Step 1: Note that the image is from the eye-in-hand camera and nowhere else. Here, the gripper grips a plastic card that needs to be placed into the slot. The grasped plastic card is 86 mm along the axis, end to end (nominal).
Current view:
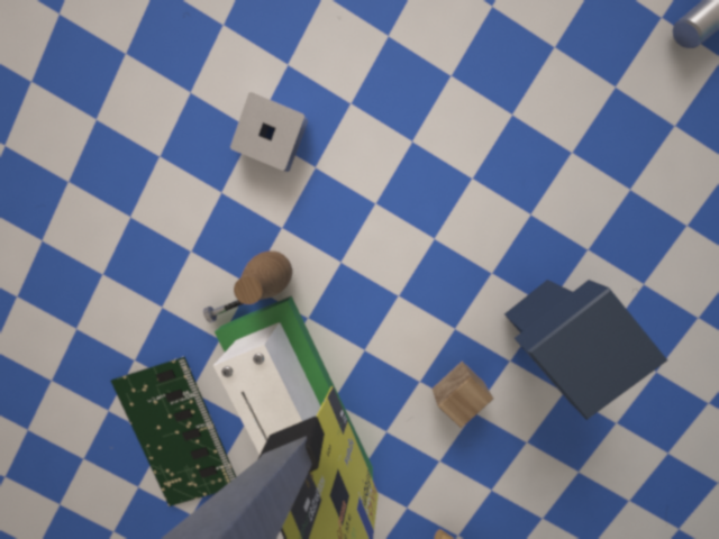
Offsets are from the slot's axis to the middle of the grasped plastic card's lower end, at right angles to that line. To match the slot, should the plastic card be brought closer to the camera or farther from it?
Farther
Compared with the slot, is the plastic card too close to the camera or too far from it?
Too close
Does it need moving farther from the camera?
Yes.
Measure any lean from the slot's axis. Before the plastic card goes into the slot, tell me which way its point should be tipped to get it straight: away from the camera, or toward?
Toward
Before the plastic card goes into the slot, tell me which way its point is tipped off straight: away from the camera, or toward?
Away
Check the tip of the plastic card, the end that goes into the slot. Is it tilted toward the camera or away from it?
Away from it
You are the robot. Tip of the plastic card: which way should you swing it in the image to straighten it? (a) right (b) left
b
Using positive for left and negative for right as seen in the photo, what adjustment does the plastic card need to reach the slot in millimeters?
+42.6 mm
